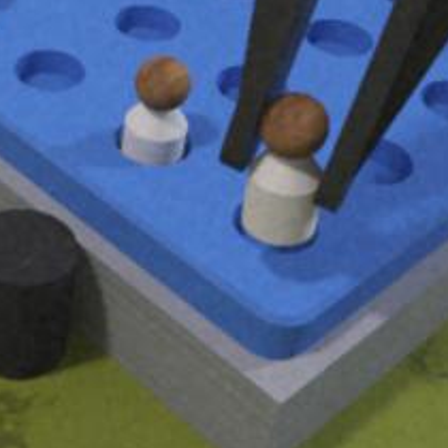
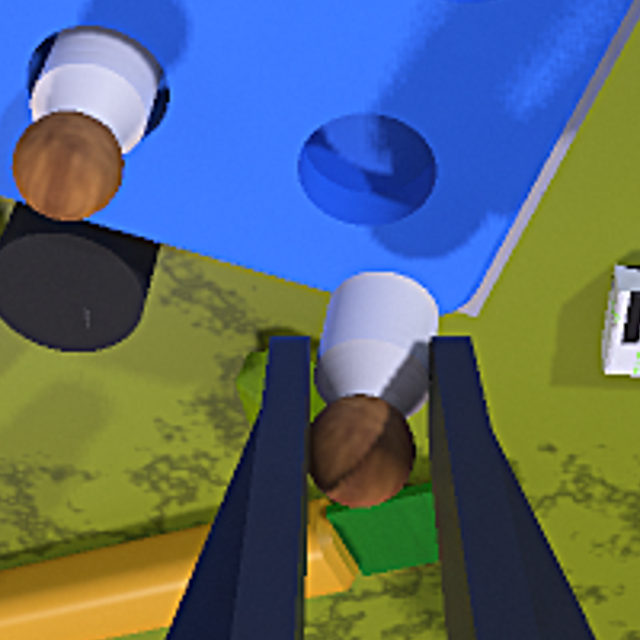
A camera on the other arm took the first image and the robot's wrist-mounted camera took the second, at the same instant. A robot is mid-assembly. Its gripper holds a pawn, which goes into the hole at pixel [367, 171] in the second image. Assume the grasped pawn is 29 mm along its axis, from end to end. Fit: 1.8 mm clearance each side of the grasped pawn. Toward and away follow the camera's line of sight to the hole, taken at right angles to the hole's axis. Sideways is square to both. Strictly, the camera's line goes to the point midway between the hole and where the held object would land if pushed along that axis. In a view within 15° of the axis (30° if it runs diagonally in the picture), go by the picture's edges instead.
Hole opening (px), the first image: (274, 224)
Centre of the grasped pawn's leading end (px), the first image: (277, 223)
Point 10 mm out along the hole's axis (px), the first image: (285, 187)
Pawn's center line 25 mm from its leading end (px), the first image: (296, 116)
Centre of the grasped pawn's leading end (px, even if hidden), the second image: (383, 311)
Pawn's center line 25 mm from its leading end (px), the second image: (357, 464)
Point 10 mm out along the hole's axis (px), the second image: (363, 221)
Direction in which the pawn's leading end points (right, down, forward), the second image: [0.14, -0.60, 0.79]
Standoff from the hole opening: 12 mm
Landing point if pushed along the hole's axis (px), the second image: (386, 251)
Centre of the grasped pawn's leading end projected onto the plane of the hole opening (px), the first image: (265, 266)
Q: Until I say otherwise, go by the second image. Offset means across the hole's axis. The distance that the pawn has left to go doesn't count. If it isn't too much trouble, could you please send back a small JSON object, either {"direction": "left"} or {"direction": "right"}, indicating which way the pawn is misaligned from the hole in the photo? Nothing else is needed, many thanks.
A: {"direction": "right"}
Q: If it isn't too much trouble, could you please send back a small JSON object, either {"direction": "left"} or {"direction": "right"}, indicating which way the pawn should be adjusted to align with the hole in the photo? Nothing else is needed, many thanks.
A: {"direction": "left"}
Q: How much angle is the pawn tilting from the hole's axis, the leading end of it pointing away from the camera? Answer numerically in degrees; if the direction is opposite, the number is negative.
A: 0
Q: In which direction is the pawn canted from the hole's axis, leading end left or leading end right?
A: Right
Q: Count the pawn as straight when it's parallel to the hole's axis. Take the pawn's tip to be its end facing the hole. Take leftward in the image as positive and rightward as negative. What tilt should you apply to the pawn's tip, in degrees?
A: 4°
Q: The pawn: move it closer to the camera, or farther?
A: Closer
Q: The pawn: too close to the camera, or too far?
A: Too far
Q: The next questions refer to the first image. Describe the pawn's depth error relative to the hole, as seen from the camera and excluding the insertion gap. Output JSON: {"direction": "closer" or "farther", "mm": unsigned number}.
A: {"direction": "closer", "mm": 13}
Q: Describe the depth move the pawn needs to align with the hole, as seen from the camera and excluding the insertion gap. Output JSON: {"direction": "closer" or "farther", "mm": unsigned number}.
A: {"direction": "farther", "mm": 13}
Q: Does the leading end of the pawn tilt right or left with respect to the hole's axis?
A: Right
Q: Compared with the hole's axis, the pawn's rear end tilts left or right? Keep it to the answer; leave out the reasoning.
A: Left
